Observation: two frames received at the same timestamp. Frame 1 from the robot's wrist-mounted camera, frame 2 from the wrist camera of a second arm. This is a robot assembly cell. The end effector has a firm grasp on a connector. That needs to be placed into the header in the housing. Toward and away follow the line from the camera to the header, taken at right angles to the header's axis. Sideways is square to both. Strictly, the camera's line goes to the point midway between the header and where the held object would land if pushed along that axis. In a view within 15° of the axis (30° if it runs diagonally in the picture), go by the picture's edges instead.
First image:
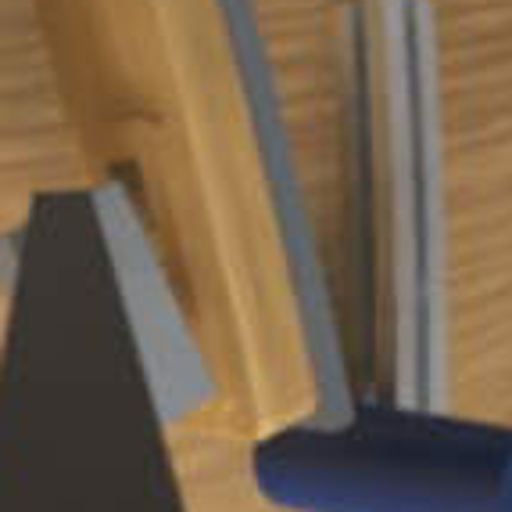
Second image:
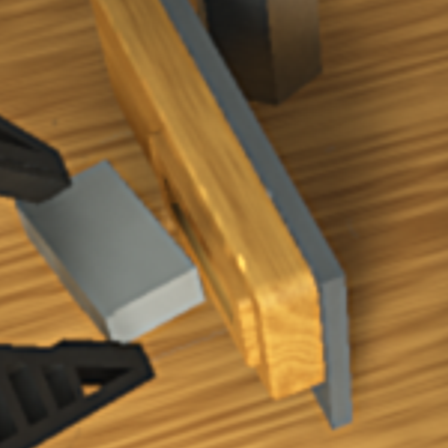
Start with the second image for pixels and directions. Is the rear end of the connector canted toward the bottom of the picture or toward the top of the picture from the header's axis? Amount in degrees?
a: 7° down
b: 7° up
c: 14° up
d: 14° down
a
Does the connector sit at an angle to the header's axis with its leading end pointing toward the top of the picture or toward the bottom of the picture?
up
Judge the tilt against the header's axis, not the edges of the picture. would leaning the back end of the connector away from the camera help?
yes
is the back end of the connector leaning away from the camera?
no
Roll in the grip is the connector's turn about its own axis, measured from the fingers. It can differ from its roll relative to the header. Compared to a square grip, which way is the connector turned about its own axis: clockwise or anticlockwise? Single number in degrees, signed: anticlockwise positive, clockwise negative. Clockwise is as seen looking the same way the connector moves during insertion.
27
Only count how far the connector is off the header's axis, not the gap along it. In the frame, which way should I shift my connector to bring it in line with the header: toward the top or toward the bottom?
bottom
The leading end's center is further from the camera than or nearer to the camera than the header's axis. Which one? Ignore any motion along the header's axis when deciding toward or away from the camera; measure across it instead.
nearer
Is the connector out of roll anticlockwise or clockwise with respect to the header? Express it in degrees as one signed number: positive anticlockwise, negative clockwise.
5
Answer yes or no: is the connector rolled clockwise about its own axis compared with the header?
no
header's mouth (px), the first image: [148, 268]
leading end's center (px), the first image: [153, 289]
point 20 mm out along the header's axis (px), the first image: [37, 311]
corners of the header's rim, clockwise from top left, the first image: [104, 162], [137, 158], [193, 375], [157, 370]
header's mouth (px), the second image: [198, 251]
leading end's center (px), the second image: [155, 228]
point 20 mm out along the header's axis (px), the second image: [99, 288]
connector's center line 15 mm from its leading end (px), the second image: [83, 266]
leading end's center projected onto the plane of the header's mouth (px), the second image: [192, 215]
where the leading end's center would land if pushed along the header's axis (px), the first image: [193, 272]
